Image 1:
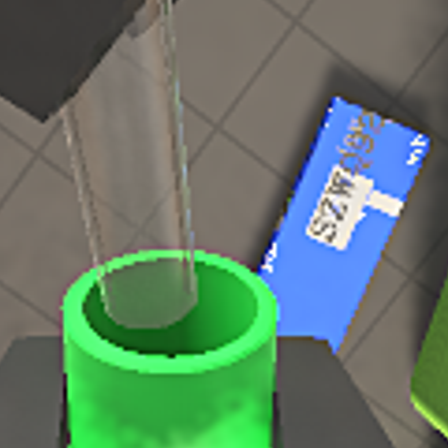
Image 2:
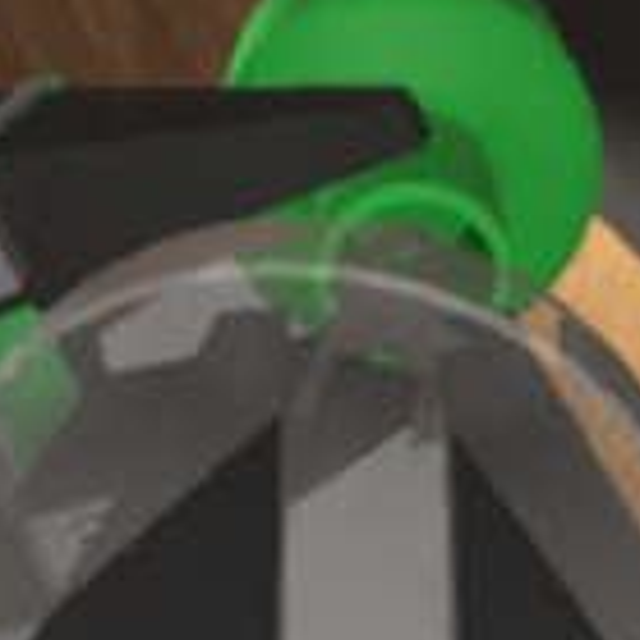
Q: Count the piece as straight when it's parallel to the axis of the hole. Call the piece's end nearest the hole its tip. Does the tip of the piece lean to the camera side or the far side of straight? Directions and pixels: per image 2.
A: It leans to the far side, by 5°.
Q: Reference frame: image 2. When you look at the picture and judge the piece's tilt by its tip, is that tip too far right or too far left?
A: The tip is too far right.
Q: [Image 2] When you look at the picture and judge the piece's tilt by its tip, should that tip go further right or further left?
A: The tip should go further left.
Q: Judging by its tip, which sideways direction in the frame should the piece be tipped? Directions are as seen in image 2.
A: Left
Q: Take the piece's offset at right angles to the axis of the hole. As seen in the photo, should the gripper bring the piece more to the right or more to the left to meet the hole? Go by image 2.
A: It should bring it more to the right.
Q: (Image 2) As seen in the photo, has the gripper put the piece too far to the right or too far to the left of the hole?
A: It has put it too far to the left.
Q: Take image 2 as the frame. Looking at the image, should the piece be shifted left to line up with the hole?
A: No
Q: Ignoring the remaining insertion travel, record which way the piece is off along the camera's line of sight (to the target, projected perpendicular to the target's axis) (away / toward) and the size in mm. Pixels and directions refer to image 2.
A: Toward, 2.0 mm
